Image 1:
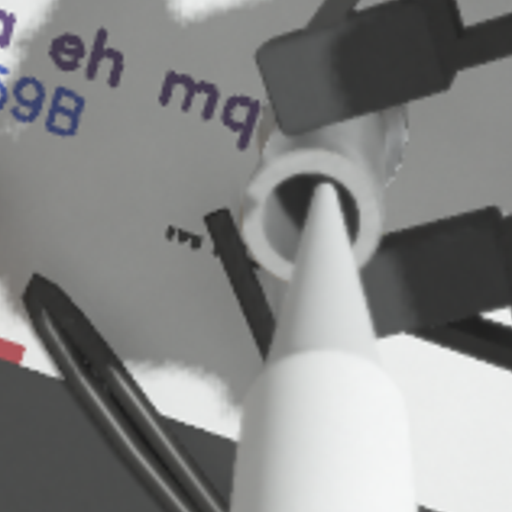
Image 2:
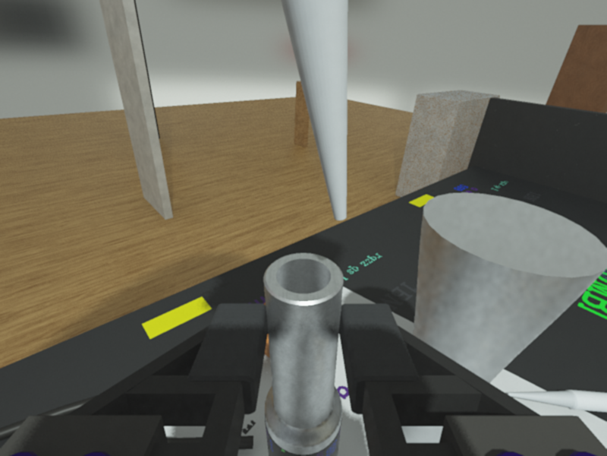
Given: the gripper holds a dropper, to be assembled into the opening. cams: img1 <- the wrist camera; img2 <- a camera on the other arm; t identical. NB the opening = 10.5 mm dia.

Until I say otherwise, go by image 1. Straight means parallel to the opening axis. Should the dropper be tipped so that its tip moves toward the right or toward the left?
Its tip should move toward the right.

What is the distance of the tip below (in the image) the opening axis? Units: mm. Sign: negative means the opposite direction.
-6.8

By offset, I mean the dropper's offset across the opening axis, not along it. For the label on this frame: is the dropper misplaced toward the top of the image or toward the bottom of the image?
Top

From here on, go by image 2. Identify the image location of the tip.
x=340, y=217

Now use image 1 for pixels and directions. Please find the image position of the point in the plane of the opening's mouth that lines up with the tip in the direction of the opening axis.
x=332, y=157

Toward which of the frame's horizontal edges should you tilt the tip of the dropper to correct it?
Toward the bottom edge

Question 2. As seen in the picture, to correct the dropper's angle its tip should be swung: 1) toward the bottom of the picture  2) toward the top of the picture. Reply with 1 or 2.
1

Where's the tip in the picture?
x=325, y=192

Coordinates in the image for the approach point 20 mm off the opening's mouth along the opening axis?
x=296, y=277

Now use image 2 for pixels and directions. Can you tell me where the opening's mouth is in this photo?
x=303, y=274

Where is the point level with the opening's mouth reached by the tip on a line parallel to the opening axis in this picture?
x=335, y=290

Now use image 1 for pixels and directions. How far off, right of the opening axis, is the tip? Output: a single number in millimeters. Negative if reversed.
2.3

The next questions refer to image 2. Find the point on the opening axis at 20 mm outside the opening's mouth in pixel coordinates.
x=303, y=175

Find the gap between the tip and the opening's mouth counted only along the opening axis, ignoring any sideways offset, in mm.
14.9 mm

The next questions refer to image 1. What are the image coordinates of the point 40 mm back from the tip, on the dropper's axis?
x=323, y=425

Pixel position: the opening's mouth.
x=310, y=220

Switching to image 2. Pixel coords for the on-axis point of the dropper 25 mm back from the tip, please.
x=318, y=28
